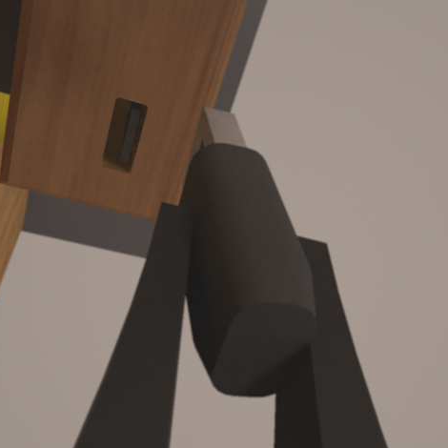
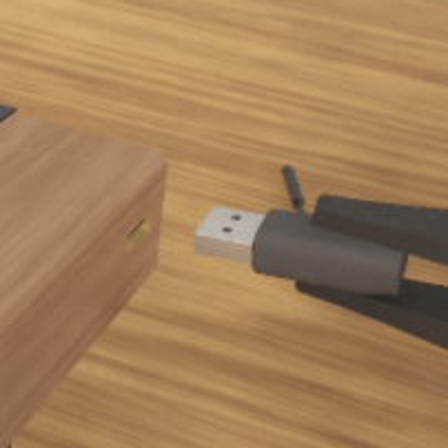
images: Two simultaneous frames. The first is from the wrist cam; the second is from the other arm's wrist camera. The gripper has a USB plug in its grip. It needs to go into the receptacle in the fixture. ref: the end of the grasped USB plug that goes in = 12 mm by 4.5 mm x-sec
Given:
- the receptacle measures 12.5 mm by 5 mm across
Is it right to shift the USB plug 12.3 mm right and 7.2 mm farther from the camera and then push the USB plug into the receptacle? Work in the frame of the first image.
Not yet. That move goes the wrong way. Swing the USB plug's back end 6° left, pivoting on its leading end. Twist it 2° clockwise, as seen from its back end. Shift the USB plug 12.3 mm left and 7.2 mm farther from the camera. Then push it straight in.

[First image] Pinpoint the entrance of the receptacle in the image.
[123, 136]

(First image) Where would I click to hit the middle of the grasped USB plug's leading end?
[207, 149]

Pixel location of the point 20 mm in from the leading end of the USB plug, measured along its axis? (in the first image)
[230, 232]

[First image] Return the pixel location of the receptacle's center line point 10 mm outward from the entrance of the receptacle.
[118, 165]

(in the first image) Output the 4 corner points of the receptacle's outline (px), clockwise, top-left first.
[116, 96], [148, 105], [130, 174], [100, 166]

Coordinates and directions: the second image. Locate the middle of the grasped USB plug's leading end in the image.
[204, 228]

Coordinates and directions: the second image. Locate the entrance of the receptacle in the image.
[139, 232]

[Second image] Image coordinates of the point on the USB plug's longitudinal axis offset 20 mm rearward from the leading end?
[302, 247]

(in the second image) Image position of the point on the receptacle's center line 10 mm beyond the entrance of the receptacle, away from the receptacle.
[183, 244]

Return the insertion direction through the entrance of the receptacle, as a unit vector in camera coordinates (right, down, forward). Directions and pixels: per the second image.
[-0.93, -0.27, 0.25]

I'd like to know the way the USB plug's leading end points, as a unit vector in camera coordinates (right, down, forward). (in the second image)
[-0.93, -0.19, 0.31]

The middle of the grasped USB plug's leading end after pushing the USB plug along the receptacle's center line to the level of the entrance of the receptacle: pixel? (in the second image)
[125, 206]

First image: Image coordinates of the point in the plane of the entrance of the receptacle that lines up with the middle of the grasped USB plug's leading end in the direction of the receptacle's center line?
[204, 102]

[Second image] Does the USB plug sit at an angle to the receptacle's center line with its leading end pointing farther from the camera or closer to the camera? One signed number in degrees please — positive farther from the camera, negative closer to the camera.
+3

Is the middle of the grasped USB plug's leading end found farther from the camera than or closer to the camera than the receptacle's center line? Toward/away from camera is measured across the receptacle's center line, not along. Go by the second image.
Closer
